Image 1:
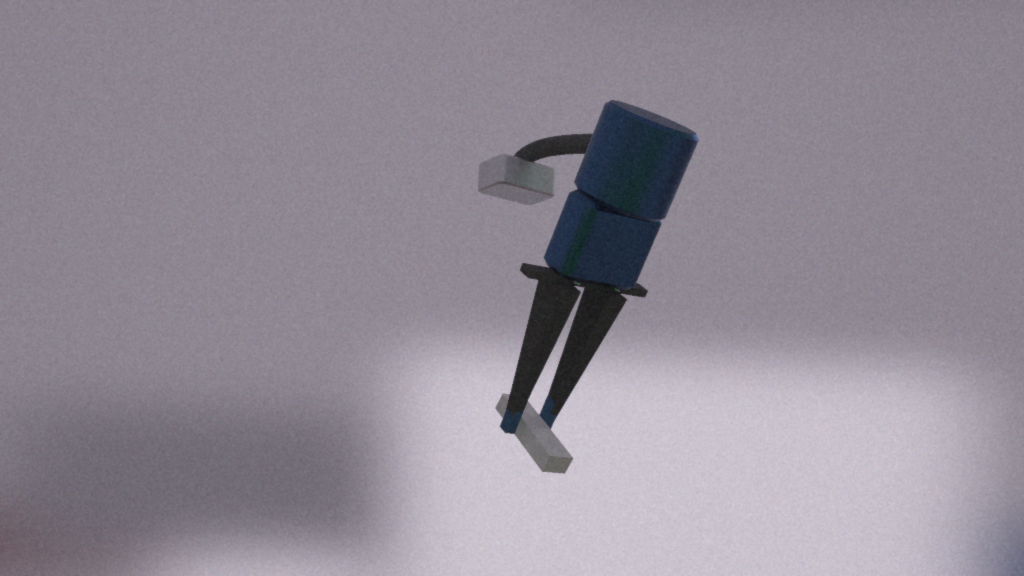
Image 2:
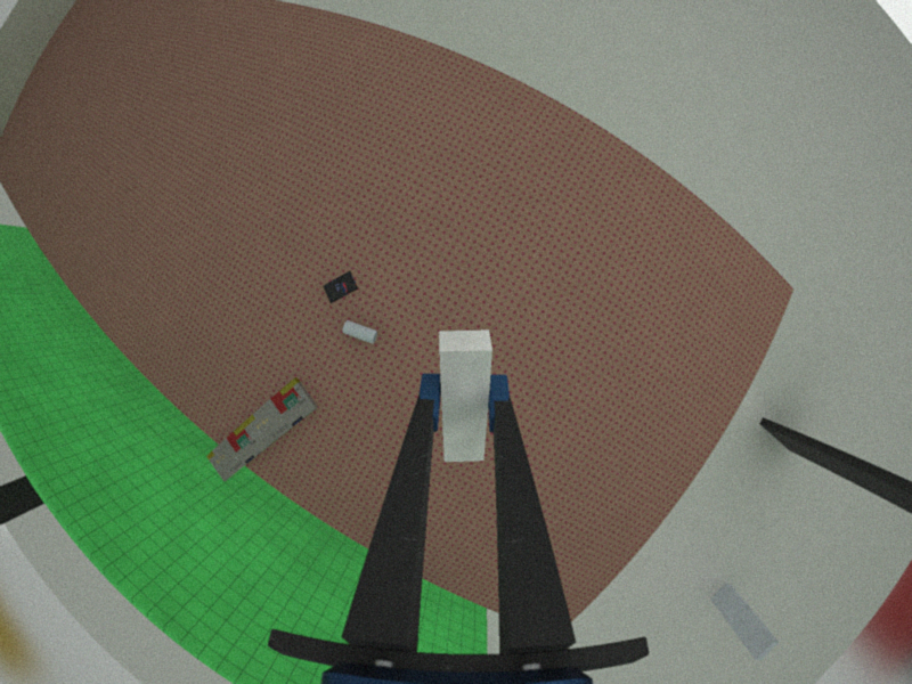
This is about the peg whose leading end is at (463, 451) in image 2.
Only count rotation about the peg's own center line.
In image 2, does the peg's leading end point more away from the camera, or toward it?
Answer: Away

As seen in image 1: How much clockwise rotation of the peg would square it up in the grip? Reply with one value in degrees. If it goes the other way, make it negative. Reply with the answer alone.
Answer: -4

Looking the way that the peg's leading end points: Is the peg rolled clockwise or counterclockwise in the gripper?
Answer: Counterclockwise
